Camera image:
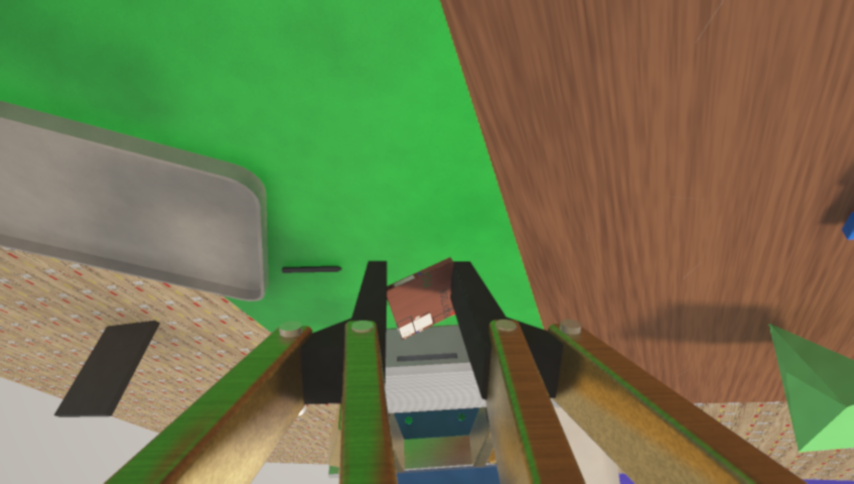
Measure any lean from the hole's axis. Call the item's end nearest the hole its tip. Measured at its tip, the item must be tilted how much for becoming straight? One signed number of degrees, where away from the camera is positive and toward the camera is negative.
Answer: -3°
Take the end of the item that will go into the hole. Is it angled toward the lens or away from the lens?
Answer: Away from the lens
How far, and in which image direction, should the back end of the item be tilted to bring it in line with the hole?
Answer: 6° to the right
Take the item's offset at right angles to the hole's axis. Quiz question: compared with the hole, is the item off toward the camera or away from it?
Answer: Away from it
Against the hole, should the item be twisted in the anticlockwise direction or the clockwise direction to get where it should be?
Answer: clockwise
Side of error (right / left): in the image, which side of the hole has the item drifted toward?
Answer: Right
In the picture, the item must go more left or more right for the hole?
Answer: More left
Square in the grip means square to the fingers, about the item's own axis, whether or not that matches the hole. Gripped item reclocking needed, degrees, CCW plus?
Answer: -23°
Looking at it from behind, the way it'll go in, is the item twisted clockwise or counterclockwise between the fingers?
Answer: counterclockwise
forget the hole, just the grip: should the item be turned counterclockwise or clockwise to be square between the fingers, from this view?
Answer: clockwise
